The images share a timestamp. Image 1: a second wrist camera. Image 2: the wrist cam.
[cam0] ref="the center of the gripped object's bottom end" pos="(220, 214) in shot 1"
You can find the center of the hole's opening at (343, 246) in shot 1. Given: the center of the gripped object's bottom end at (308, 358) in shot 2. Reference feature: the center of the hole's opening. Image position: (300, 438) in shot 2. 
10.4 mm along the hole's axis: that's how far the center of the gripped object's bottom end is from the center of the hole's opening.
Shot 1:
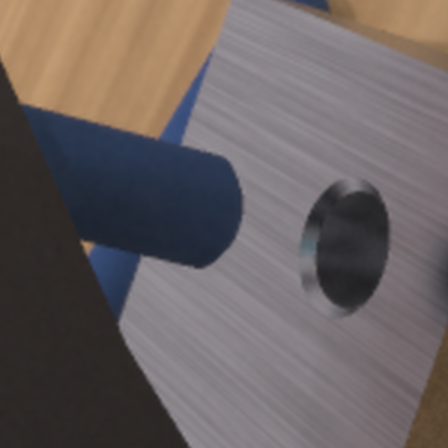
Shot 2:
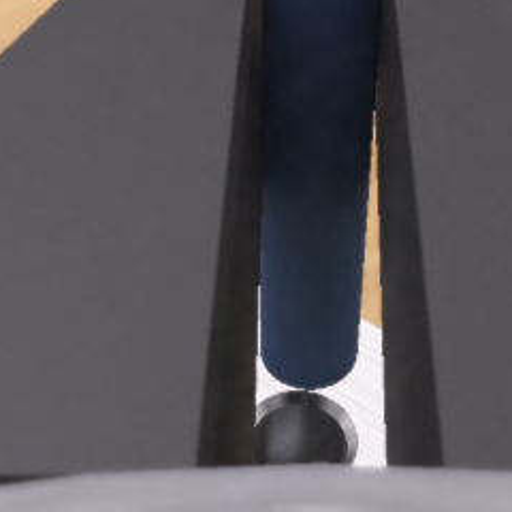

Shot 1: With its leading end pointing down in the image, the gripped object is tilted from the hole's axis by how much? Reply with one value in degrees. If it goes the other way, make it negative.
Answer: -1

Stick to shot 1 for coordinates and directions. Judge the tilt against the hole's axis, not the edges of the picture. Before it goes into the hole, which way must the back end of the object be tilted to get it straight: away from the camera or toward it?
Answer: The back end must be tilted 3° toward the camera.

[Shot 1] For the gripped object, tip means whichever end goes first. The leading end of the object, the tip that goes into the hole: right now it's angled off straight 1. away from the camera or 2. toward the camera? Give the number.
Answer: 2
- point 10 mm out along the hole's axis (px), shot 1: (225, 215)
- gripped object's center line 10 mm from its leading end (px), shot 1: (91, 182)
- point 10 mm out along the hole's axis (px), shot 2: (309, 361)
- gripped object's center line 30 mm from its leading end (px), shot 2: (319, 60)
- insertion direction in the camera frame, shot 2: [-0.08, 0.82, 0.57]
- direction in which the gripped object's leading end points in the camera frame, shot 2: [-0.03, 0.83, 0.56]
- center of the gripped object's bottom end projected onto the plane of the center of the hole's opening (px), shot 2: (299, 438)
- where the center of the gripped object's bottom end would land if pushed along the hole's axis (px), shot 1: (342, 247)
